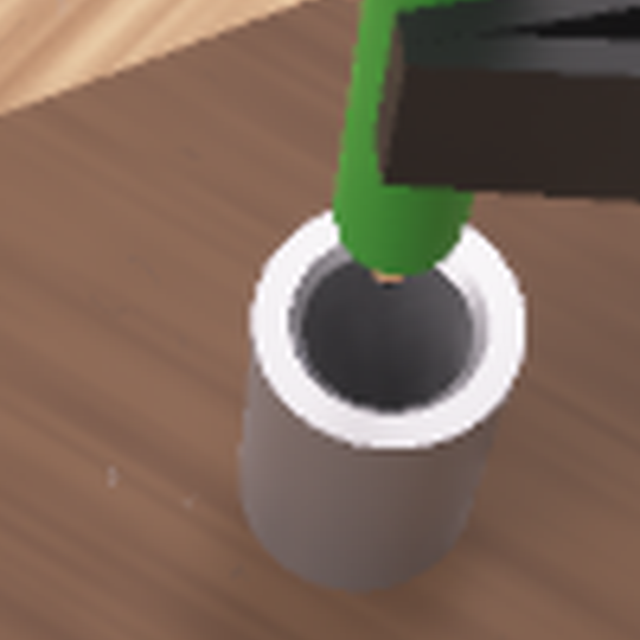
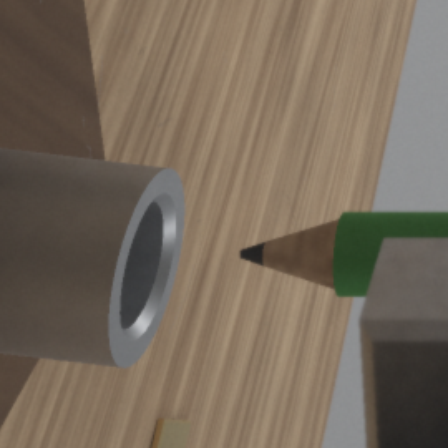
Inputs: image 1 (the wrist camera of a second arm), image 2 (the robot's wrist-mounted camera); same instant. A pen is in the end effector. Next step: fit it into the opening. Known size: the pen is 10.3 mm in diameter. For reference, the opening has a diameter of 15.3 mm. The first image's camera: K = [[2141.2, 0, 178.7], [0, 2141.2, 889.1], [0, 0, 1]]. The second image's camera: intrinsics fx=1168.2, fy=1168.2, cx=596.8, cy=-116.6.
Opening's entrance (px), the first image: (389, 323)
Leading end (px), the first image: (384, 281)
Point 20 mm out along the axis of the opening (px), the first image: (416, 195)
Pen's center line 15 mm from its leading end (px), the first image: (402, 198)
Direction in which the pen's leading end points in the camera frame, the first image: [0.00, 0.13, 0.99]
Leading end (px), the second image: (240, 253)
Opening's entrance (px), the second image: (149, 265)
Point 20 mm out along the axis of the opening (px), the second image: (307, 284)
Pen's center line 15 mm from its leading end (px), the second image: (359, 254)
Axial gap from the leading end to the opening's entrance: 10.8 mm
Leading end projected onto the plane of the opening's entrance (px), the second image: (155, 243)
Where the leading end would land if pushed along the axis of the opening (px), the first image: (372, 345)

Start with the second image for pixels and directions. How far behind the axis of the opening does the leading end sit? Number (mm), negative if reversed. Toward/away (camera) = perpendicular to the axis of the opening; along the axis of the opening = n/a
0.4

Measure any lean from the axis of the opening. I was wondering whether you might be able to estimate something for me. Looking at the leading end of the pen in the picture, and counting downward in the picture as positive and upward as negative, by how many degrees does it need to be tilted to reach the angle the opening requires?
-6°

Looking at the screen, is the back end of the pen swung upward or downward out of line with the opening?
upward

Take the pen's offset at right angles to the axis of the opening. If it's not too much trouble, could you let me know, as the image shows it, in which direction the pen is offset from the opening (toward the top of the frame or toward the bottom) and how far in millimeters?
Toward the top of the frame, 2.7 mm

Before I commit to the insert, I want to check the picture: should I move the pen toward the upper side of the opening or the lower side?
Move it toward the lower side in the picture.

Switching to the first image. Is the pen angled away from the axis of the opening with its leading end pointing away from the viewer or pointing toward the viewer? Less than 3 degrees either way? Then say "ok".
Away
